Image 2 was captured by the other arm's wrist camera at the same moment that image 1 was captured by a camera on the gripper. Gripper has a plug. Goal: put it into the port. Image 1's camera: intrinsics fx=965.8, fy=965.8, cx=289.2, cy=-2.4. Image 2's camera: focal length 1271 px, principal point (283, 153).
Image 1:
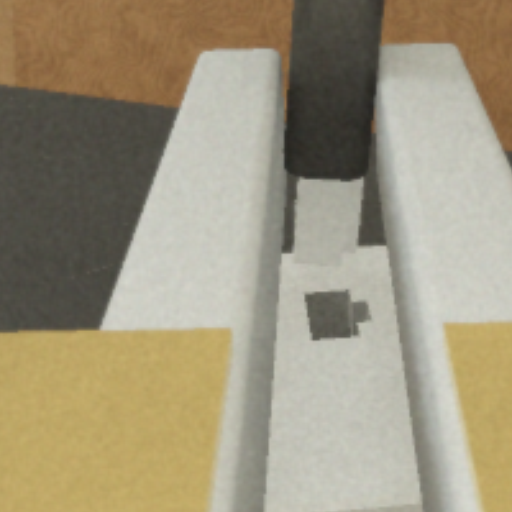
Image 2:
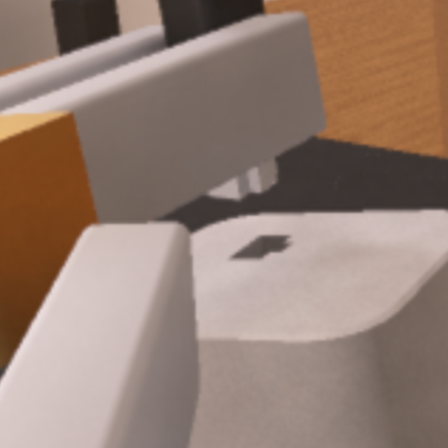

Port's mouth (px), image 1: (331, 314)
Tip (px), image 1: (317, 241)
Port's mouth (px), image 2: (259, 247)
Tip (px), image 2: (243, 185)
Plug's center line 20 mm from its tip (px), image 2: (224, 77)
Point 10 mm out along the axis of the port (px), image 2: (249, 193)
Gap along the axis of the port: 11.1 mm
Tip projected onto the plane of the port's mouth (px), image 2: (255, 245)
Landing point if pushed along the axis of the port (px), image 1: (319, 310)
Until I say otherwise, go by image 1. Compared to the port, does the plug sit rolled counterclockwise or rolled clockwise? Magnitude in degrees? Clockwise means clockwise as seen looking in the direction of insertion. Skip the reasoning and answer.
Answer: 6 degrees clockwise
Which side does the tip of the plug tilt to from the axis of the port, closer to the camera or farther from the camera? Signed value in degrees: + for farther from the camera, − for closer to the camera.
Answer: 5
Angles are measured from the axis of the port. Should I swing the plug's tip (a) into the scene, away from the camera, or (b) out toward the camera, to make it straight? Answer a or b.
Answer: b
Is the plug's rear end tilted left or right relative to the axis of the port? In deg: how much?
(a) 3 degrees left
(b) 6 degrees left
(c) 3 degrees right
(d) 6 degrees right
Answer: d
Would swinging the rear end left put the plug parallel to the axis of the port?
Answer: Yes
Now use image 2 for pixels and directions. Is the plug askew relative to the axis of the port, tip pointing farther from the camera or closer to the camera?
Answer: Farther
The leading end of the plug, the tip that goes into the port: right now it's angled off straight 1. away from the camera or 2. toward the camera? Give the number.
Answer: 1
